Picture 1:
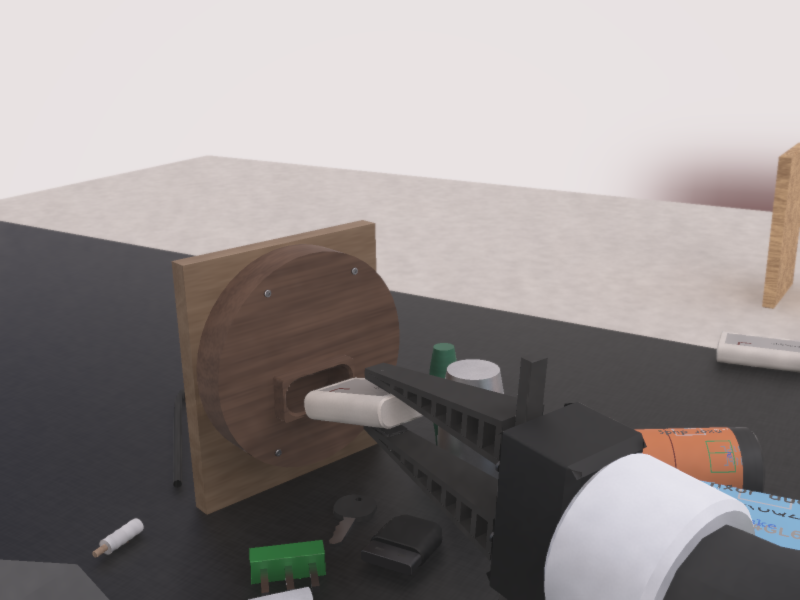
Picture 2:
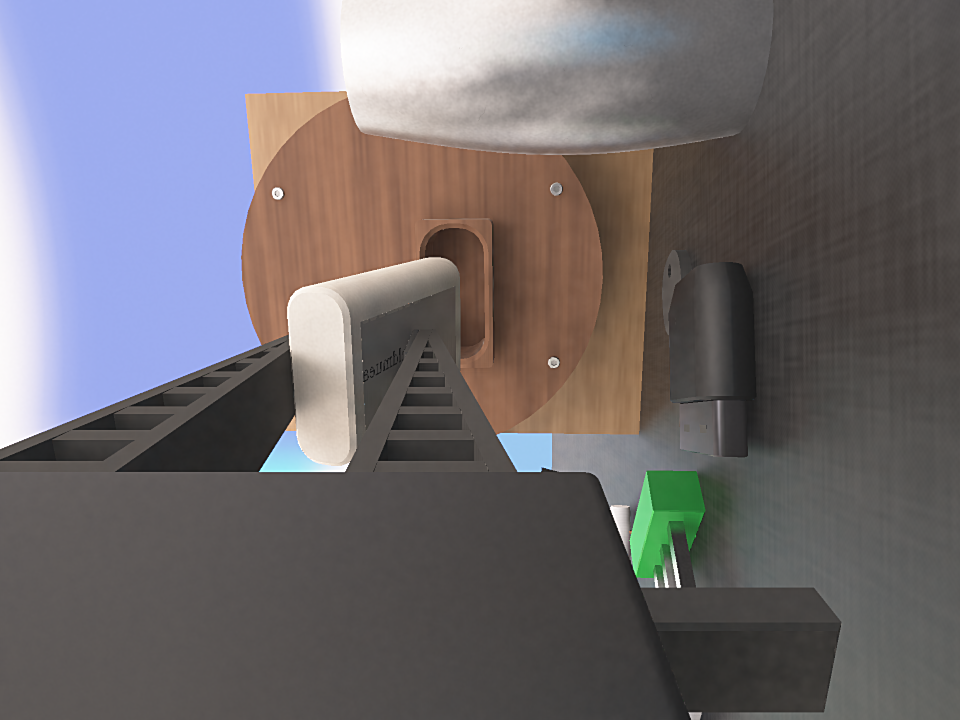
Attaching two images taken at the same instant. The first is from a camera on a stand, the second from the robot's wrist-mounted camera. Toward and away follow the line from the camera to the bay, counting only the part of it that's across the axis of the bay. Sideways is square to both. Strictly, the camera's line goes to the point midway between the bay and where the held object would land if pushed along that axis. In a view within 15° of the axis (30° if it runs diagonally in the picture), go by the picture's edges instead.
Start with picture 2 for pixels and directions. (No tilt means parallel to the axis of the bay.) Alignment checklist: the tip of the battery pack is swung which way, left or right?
right
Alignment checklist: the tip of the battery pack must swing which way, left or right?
left
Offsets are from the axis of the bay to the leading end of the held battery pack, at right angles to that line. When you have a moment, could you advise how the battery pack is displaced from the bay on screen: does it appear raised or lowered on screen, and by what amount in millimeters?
Lowered, 5.3 mm
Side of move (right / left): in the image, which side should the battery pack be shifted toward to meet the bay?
Right
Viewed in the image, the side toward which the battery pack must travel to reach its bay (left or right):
Right
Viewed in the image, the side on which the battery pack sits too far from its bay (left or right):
Left
